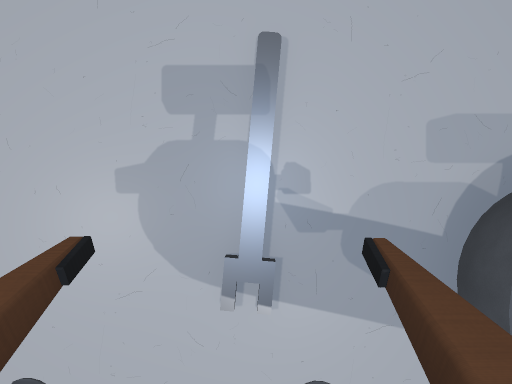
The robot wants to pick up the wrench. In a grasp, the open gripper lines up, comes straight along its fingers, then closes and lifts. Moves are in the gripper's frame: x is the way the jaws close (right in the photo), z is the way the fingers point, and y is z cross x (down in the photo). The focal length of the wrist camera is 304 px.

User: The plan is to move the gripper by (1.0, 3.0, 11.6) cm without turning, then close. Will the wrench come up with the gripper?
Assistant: Yes.

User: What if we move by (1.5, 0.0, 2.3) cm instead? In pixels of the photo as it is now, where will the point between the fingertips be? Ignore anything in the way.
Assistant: (270, 209)

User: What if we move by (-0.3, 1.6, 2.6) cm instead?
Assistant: (227, 238)
